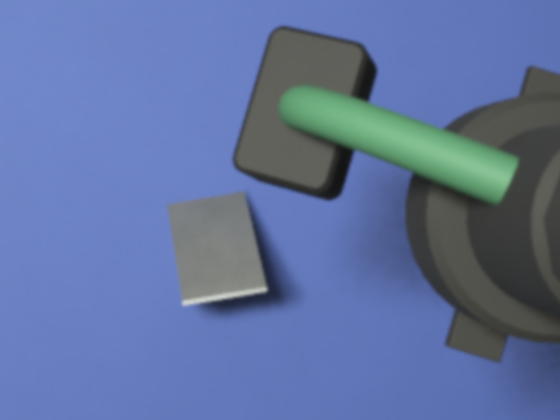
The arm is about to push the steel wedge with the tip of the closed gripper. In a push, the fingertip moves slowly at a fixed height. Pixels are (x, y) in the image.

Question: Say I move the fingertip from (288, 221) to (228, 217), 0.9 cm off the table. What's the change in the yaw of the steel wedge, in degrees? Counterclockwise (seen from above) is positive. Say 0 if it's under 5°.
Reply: 25
